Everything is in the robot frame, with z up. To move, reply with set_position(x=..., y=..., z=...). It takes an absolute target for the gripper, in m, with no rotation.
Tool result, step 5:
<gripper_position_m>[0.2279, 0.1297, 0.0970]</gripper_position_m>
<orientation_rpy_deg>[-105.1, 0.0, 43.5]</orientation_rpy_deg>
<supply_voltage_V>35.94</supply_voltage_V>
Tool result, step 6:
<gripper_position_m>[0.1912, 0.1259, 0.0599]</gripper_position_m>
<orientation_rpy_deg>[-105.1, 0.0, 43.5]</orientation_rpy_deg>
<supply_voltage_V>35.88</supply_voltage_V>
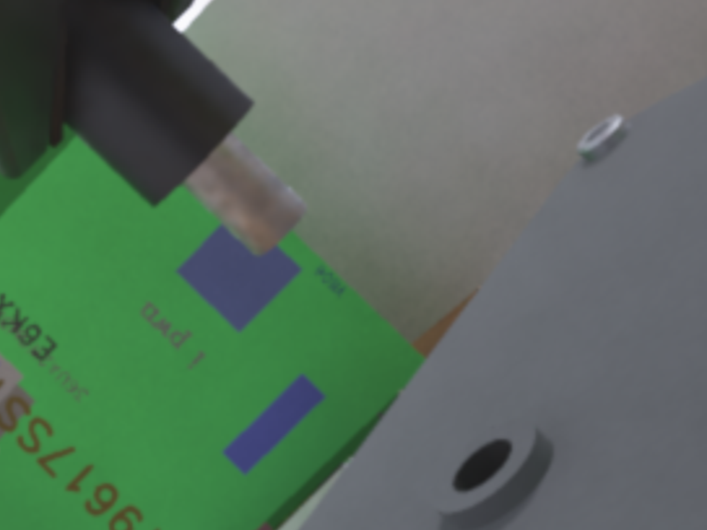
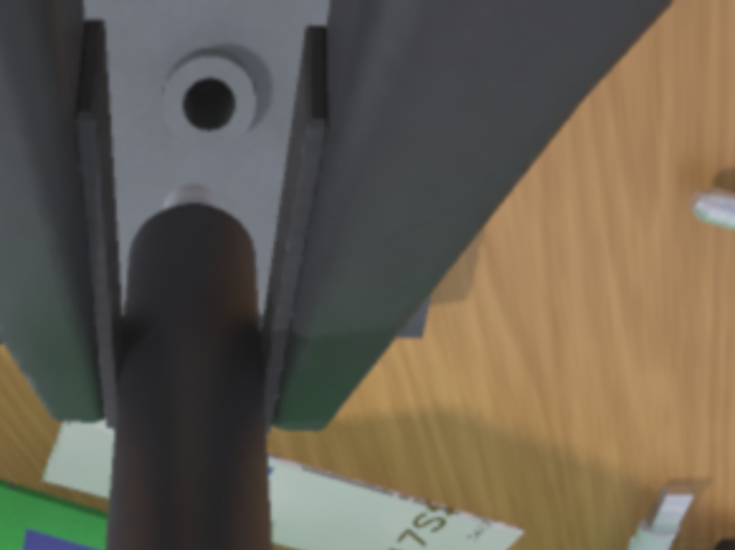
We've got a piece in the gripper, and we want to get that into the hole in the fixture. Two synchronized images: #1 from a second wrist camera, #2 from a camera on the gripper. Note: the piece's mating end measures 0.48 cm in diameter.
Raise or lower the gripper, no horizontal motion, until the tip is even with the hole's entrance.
set_position(x=0.1912, y=0.1259, z=0.0384)
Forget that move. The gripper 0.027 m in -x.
set_position(x=0.1642, y=0.1259, z=0.0599)
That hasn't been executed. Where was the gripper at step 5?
[0.2279, 0.1297, 0.0970]
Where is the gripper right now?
[0.1912, 0.1259, 0.0599]
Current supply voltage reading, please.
35.88 V
